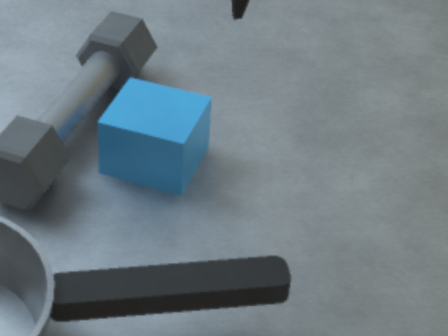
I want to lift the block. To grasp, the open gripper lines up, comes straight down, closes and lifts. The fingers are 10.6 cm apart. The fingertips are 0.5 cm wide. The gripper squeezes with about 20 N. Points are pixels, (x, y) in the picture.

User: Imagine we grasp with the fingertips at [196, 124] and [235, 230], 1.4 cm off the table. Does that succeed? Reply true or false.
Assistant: false
